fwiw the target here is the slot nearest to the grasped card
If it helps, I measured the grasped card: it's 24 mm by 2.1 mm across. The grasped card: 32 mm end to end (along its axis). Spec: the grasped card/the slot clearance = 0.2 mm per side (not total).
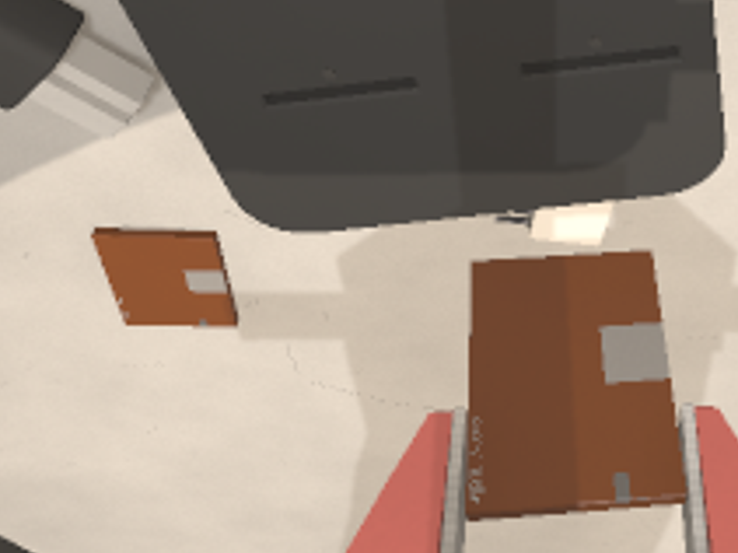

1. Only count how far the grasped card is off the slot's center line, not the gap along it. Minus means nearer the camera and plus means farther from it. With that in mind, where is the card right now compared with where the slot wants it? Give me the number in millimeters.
+5.5 mm
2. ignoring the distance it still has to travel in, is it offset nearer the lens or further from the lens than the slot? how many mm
further from the lens, 5.5 mm
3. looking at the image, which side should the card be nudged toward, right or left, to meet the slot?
right
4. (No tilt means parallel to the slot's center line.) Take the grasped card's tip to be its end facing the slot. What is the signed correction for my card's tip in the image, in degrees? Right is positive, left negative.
3.4°
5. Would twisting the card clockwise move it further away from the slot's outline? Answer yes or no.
Yes
